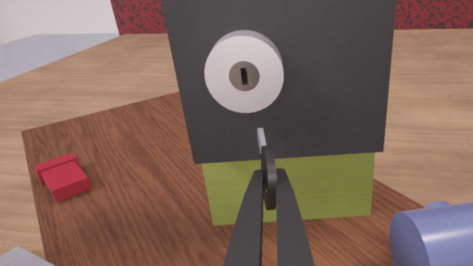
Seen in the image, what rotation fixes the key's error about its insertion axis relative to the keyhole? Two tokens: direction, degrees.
anticlockwise 6
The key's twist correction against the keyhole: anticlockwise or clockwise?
The twist correction is anticlockwise.
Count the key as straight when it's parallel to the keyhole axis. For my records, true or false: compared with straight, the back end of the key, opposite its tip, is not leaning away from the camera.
False
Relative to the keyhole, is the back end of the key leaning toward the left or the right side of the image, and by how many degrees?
Toward the right side, 9 degrees
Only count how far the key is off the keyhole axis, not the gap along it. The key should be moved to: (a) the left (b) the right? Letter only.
a
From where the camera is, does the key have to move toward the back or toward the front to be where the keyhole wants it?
front
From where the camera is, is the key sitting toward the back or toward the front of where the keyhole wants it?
back
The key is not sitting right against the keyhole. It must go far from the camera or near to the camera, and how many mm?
Near to the camera, by 22.1 mm.
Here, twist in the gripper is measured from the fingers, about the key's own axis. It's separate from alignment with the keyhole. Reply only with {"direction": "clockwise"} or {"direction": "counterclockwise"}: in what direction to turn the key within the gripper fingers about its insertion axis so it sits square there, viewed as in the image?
{"direction": "counterclockwise"}
